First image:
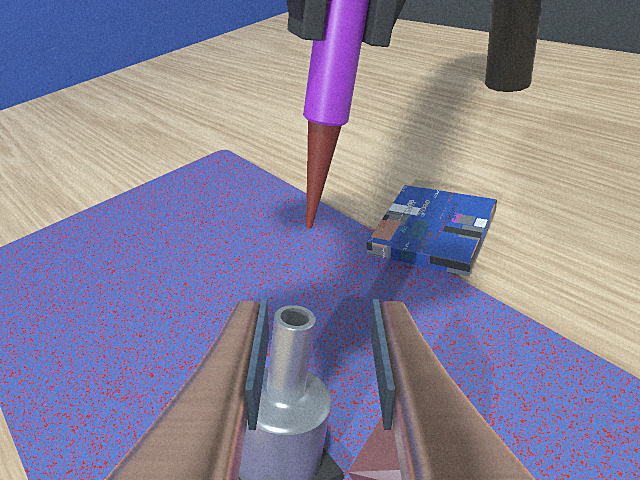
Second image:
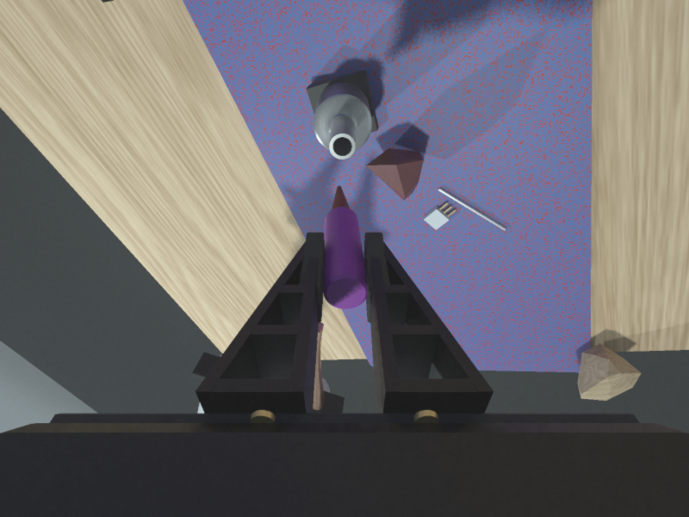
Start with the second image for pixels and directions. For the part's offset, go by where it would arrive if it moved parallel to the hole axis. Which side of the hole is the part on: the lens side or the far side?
the far side
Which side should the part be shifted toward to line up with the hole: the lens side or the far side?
the lens side
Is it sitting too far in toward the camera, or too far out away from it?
Too far out away from it
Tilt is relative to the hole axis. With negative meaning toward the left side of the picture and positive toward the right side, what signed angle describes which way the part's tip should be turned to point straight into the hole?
+2°
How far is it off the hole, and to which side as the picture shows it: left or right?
1.4 mm to the left
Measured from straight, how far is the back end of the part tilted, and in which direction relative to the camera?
3°, toward the camera
